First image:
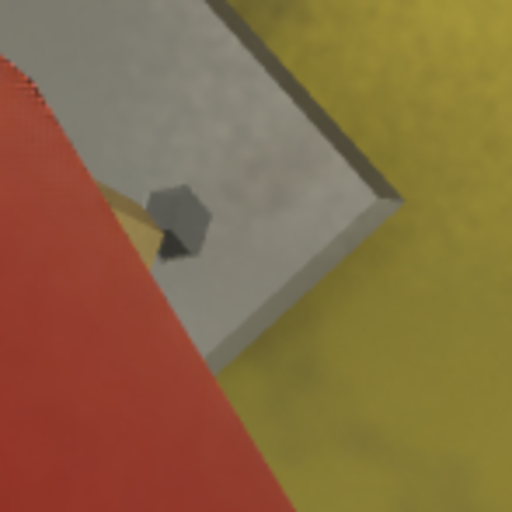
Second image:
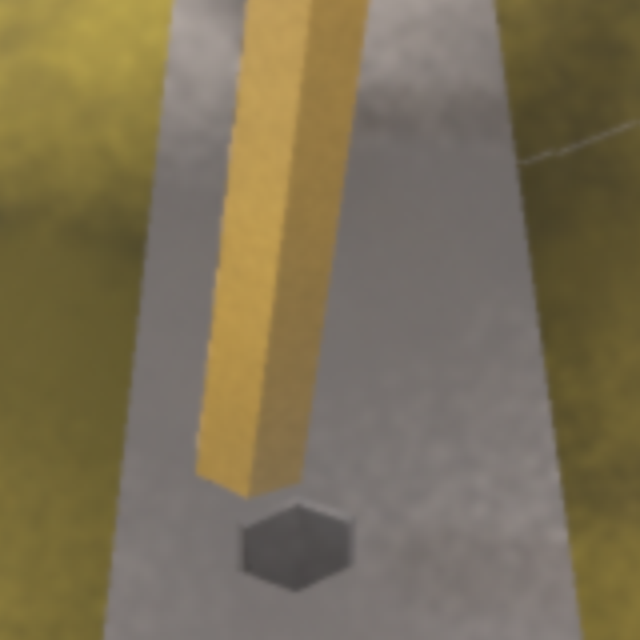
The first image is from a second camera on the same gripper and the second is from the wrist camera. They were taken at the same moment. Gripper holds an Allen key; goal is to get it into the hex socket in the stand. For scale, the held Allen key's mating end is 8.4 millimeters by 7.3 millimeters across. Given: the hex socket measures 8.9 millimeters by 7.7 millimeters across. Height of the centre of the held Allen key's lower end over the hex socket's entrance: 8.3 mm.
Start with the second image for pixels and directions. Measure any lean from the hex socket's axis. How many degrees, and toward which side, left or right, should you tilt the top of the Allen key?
10 degrees, left
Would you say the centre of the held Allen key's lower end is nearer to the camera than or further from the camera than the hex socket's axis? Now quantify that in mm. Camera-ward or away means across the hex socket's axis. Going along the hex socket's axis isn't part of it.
0 mm
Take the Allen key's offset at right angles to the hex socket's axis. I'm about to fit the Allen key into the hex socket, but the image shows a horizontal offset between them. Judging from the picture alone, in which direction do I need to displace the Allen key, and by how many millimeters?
Right, 3 mm.
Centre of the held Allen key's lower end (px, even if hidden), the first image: [128, 241]
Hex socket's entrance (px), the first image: [172, 221]
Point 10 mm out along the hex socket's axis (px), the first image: [136, 219]
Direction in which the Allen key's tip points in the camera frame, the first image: [0.36, 0.30, 0.88]
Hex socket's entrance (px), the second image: [296, 542]
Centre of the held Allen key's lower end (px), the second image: [248, 463]
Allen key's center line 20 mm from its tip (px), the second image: [278, 230]
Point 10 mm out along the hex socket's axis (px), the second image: [286, 437]
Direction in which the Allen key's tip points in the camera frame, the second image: [-0.11, 0.86, 0.50]
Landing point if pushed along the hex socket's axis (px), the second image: [258, 551]
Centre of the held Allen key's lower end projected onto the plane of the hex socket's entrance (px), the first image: [159, 242]
